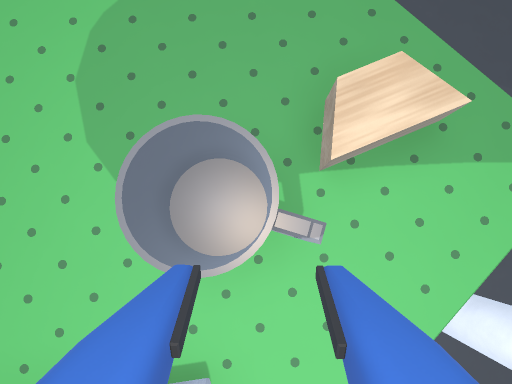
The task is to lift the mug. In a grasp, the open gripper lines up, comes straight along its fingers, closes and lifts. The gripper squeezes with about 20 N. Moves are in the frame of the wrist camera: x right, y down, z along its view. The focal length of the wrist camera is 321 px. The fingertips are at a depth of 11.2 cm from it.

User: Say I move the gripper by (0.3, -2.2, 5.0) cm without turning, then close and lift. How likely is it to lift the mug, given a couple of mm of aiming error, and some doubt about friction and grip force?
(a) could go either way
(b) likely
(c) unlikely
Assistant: a

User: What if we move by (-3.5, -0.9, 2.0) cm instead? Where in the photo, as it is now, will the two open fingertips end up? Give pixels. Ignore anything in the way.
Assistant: (125, 237) and (222, 237)
